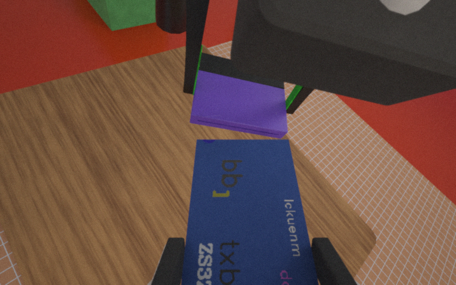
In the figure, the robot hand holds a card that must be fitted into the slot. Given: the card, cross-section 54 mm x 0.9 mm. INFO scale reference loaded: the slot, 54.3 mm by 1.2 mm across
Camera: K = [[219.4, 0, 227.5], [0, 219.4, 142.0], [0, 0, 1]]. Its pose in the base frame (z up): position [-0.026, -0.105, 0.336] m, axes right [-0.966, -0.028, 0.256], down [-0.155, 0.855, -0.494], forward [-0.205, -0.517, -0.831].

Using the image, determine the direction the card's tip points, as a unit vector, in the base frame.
[0.00, -1.00, -0.10]

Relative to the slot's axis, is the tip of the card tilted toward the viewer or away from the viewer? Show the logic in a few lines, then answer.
If it were straight, the card would be seen about 63° from end-on
It's seen about 53° from end-on
Its rear end leans 63 - 53 = 10° toward the viewer, so its tip points away from the viewer
Answer: away

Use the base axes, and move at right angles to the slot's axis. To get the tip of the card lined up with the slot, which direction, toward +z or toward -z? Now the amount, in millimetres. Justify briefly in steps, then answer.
Move to the right ≈ -2.0 mm, along [-0.96, 0.03, 0.29]
Move away from the viewer ≈ 7.4 mm, along [-0.29, -0.09, -0.95]
z: -2.0 × 0.29 + 7.4 × -0.95 = -7.6 mm
Answer: -z, 7.6 mm

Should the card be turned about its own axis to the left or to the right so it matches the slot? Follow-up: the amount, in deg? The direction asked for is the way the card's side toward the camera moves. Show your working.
Across its tip, its midline runs from (199, 139) to (286, 139)
Matched to the slot, that would run from (199, 132) to (282, 146)
So it's rolled about 15° to the left
Answer: right, 15°

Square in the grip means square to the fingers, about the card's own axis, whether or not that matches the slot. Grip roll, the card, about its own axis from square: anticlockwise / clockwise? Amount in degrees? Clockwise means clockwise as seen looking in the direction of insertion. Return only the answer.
0°

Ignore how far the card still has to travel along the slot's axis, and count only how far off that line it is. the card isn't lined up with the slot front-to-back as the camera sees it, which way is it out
forward, toward the camera

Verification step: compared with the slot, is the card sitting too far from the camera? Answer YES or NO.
NO

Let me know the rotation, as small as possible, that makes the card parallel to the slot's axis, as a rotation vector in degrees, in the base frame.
[-11, 0, 0]

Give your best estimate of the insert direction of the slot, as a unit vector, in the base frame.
[0.00, -1.00, 0.09]

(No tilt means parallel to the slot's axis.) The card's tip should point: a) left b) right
b

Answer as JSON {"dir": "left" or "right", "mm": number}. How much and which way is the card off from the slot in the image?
{"dir": "right", "mm": 2.0}

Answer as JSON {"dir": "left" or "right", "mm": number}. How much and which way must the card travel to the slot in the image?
{"dir": "left", "mm": 2.0}
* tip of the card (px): (242, 139)
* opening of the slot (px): (239, 127)
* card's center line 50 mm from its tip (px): (246, 227)
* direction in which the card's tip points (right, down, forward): [0.00, -0.80, 0.60]
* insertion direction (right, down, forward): [0.05, -0.90, 0.44]
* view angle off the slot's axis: 60°
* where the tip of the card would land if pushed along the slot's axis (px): (243, 121)
